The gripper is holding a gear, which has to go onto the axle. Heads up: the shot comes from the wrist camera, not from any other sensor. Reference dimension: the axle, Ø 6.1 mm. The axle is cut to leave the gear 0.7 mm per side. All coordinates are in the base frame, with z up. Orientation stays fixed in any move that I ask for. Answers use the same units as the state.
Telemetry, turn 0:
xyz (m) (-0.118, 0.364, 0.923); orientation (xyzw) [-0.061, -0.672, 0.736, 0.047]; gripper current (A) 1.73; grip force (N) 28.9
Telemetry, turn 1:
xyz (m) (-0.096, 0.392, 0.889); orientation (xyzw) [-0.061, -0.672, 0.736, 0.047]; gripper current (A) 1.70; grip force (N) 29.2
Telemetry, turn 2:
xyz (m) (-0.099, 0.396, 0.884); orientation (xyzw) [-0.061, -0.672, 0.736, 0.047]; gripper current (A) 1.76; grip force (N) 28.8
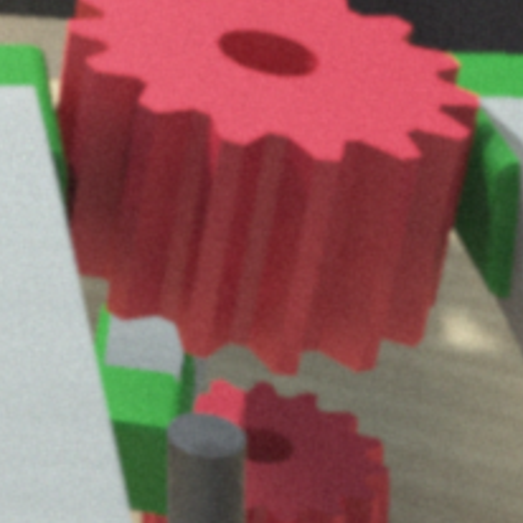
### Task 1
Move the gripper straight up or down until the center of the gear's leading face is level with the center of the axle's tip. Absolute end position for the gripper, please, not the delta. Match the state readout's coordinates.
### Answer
(-0.099, 0.396, 0.867)
